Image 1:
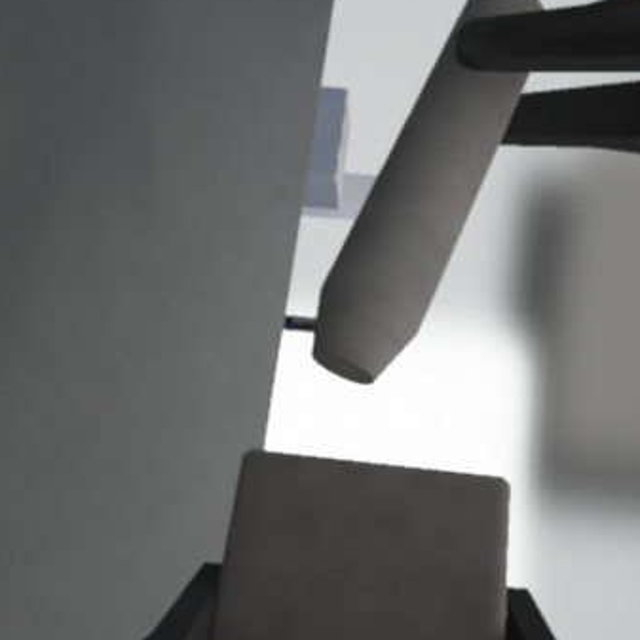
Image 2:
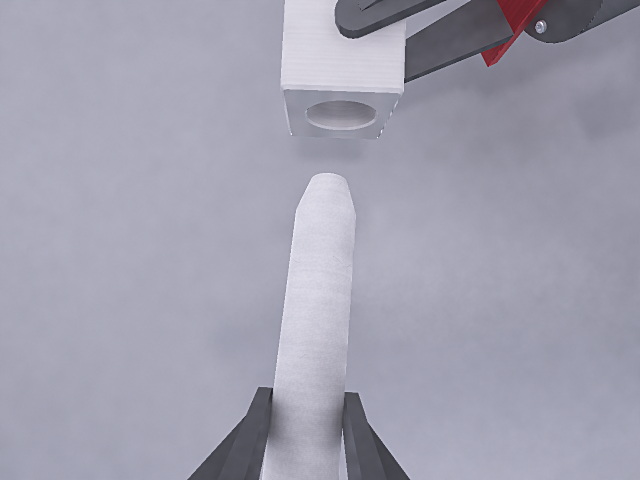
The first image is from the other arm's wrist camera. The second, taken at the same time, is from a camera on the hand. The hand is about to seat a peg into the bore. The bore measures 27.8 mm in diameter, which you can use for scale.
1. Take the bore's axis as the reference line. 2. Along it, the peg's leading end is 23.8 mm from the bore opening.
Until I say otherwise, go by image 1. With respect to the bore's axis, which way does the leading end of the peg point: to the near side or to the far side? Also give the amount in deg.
Near side, 1 deg

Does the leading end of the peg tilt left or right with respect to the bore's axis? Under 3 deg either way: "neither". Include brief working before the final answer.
Leading end at (342, 368)
50 mm back along its center line: (422, 198)
If it were straight, that would be at (368, 182)
The difference has a component of 54.7 px right
At about 3.91 px/mm, that's 54.7 / 3.91 = 14.0 mm
Its rear end leans asin(14.0 / 50) = 16° that way, so its leading end points left
=> Left

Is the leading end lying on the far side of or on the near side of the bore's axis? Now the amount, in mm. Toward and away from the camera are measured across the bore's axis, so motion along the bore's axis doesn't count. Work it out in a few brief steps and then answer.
Image 1: leading end at (342, 368), bore at (389, 479)
Image 2: leading end at (328, 182), bore at (340, 116)
Let g be the gap along the axis, d the offset away from image 1's camera, and s the offset to the right in image 1
s ≈ -13.1 mm
In image 1 it looks 22.9 mm out along the axis: 0.99 g - 0.15 d - 0.01 s = 22.9
In image 2 it looks -4.0 mm across the axis (right is positive): -1.0 d - 0.07 s = -4.0
Solving: g = 23.7 mm, d = 4.9 mm
=> Far side, 4.9 mm
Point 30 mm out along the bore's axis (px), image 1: (403, 343)
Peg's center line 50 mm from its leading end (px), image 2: (317, 296)
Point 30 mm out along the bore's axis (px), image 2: (337, 190)
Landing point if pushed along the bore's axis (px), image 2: (331, 128)
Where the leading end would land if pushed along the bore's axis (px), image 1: (327, 474)

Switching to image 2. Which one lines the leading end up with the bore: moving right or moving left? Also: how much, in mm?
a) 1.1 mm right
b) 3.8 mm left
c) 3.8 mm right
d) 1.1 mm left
c

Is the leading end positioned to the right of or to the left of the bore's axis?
Left

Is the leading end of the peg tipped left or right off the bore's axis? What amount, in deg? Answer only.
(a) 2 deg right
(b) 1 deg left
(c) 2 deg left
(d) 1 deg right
a
